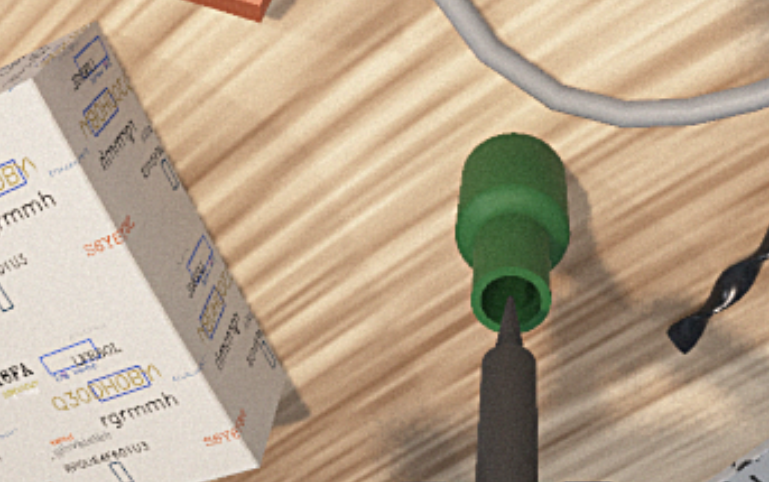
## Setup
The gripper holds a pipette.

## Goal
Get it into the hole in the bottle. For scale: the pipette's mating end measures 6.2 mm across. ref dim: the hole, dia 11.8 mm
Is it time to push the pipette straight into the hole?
Yes. It's lined up and straight, so push it straight in.
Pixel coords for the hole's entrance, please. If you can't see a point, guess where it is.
[510, 301]
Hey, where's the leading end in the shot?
[510, 298]
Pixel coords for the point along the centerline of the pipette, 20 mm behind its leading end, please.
[509, 359]
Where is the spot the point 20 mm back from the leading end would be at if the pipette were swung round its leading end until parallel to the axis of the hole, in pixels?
[509, 359]
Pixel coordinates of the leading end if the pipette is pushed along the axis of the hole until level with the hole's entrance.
[510, 295]
